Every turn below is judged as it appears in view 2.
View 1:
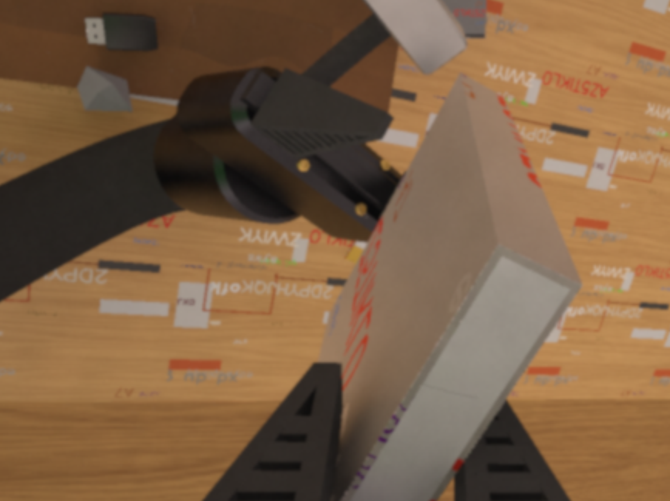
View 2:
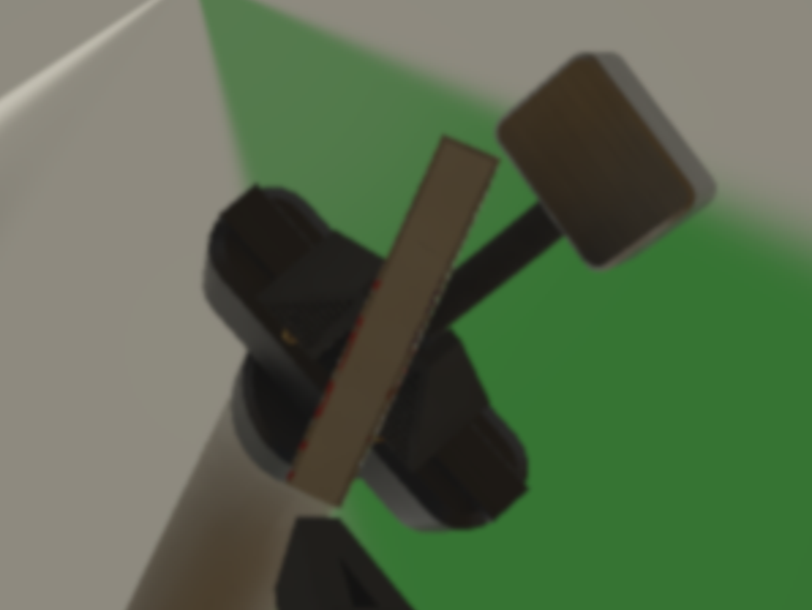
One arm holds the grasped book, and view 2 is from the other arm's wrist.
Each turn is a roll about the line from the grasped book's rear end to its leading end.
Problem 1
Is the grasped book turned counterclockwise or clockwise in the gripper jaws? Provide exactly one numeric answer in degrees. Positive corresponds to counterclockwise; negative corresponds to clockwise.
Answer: 24
